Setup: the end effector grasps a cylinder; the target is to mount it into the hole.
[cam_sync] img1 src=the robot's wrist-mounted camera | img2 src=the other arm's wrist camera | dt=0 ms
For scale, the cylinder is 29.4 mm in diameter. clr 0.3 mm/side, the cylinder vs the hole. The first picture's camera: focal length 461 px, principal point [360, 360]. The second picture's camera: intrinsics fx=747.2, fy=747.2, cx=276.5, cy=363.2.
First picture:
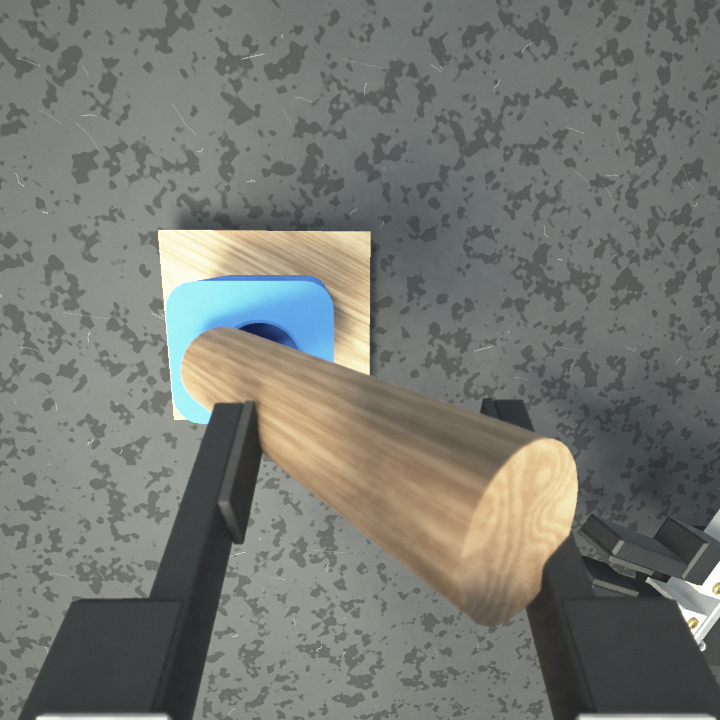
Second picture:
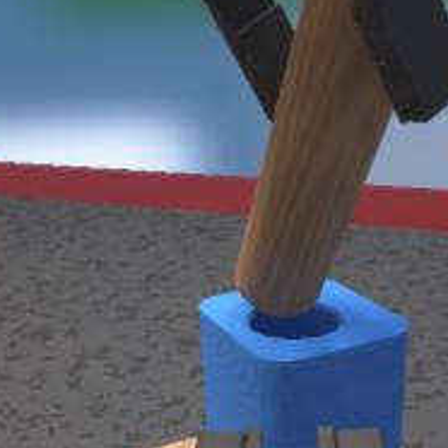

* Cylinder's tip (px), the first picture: [222, 367]
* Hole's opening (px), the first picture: [260, 362]
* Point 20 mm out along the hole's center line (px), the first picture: [253, 375]
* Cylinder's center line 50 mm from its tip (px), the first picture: [291, 404]
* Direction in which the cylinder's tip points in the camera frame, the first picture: [-0.60, -0.19, 0.78]
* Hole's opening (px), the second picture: [294, 319]
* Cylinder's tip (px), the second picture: [277, 282]
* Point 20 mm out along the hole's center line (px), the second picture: [293, 260]
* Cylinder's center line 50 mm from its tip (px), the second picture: [315, 166]
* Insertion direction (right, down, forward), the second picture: [0.02, 0.90, 0.44]
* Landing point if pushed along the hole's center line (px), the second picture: [278, 307]
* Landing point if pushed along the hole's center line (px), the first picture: [227, 362]
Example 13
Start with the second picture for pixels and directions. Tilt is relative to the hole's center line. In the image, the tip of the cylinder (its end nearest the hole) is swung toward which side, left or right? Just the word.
left
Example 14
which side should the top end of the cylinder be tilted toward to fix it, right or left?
left
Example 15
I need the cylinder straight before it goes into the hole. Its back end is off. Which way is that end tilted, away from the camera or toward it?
Toward the camera.
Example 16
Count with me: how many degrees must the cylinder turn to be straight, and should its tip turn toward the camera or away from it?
28.9 degrees, toward the camera.
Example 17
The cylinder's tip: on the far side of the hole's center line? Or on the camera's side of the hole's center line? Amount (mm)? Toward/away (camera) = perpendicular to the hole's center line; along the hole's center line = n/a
Far side, 11 mm
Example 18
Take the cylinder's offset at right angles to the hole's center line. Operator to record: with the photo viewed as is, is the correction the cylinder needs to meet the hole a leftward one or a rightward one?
Rightward
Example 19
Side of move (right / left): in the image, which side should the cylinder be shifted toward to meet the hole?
Right
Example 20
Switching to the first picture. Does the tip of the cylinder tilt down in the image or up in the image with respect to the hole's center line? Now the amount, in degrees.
Up, 1.3 deg
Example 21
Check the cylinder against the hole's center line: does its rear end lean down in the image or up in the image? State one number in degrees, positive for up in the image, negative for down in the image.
-1.3
